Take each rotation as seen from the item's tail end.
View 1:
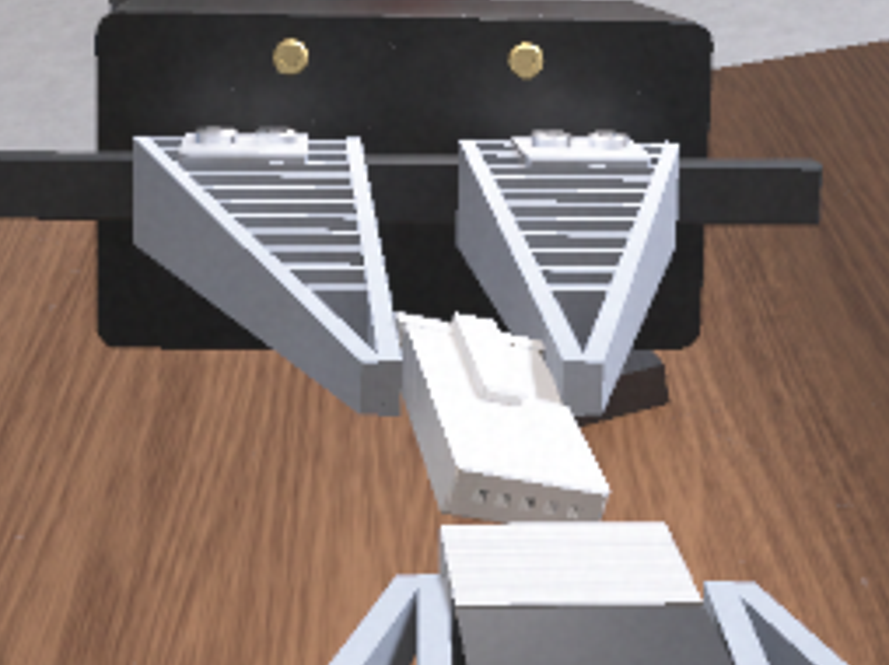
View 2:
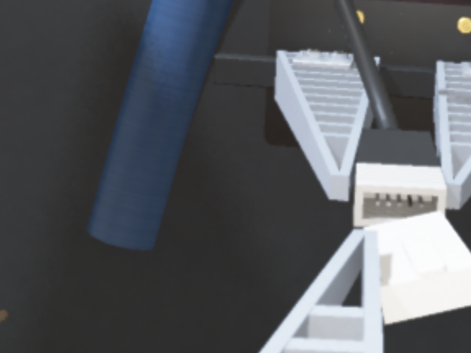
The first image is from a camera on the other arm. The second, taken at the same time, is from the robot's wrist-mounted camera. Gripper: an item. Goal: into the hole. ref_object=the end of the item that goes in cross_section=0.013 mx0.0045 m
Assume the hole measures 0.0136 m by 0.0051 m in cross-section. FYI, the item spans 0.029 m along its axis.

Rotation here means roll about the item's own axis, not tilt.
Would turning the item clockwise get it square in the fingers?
yes
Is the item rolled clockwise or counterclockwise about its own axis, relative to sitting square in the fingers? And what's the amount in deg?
counterclockwise, 14 deg
